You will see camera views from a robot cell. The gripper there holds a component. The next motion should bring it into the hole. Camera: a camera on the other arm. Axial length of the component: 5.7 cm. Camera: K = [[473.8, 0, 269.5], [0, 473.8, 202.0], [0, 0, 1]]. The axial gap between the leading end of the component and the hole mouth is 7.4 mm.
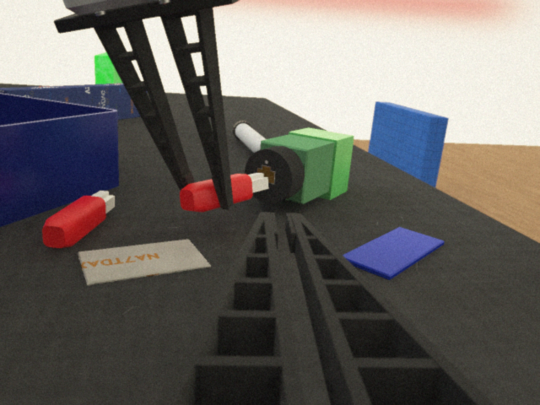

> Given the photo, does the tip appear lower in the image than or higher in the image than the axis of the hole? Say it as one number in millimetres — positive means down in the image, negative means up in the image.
2.6
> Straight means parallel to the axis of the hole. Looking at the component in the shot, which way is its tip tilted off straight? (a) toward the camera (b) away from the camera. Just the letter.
a
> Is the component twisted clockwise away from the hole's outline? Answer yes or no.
No
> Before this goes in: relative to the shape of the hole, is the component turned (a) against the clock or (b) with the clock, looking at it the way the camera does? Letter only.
a
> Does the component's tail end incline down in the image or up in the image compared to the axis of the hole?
up
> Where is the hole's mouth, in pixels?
(265, 175)
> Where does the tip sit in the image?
(261, 182)
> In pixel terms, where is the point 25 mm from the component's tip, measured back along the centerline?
(231, 189)
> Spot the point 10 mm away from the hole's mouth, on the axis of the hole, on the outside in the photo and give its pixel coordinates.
(256, 179)
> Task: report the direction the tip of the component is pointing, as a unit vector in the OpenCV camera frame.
[0.64, -0.19, 0.75]
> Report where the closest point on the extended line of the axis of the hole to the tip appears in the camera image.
(259, 178)
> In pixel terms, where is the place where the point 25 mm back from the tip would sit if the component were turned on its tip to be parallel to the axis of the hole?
(236, 190)
